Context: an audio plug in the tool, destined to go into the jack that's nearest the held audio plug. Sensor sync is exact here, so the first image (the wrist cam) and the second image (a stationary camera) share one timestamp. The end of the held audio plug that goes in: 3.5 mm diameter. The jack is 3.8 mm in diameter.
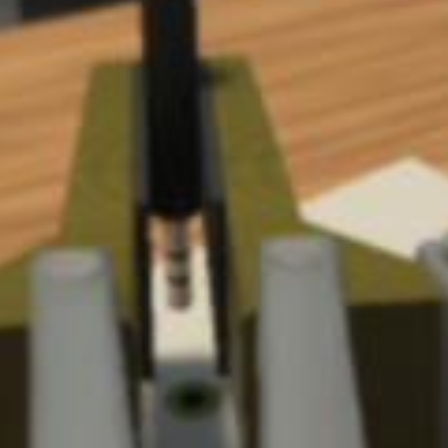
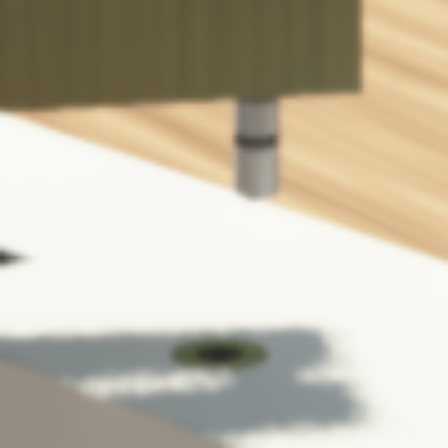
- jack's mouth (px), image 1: [193, 399]
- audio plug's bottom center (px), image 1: [180, 305]
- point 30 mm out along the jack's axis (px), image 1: [185, 189]
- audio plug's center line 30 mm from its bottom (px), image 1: [171, 89]
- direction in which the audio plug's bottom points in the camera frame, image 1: [0.02, 0.96, 0.29]
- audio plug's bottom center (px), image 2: [256, 196]
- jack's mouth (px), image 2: [219, 354]
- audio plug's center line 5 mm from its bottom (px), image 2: [256, 132]
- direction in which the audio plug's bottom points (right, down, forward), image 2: [0.00, 0.95, 0.31]
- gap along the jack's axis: 11.9 mm
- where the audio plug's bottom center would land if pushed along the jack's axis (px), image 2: [256, 347]
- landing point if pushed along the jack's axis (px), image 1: [183, 385]
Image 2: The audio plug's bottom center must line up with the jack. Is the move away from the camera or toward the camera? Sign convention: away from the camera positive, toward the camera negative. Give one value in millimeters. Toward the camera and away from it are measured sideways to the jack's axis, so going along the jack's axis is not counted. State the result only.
-1.6
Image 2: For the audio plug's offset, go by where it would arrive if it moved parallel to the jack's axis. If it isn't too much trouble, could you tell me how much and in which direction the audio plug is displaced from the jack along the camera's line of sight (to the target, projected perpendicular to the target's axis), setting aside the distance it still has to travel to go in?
1.6 mm away from the camera
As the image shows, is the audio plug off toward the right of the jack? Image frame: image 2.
Yes
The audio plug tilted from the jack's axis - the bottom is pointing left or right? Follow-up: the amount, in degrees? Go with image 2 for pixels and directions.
0 degrees
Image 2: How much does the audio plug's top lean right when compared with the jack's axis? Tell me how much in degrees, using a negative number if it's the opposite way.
0
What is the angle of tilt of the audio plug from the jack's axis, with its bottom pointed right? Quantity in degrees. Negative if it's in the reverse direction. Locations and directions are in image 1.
0
